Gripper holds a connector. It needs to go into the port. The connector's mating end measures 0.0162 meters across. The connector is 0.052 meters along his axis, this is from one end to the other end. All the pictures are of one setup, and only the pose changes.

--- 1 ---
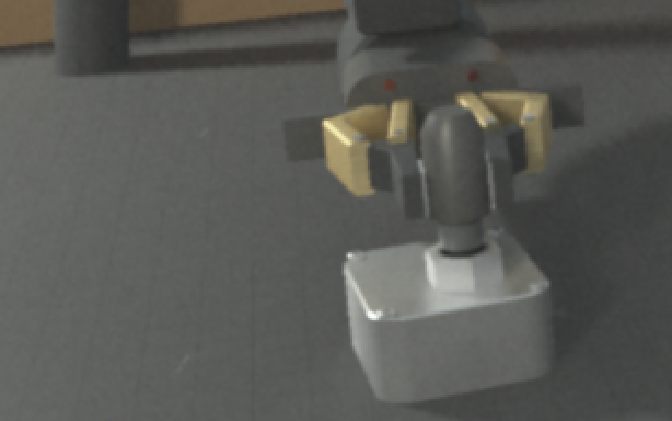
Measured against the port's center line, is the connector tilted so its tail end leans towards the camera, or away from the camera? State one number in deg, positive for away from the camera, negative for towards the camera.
0
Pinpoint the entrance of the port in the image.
(463, 249)
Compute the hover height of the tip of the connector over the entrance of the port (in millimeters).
0.2 mm

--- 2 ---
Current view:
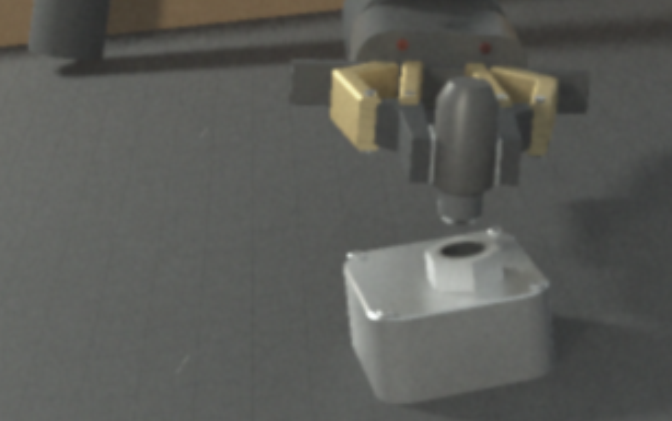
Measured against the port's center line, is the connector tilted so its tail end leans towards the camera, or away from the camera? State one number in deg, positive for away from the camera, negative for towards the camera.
-2
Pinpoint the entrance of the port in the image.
(463, 249)
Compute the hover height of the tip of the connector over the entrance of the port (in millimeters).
9.9 mm
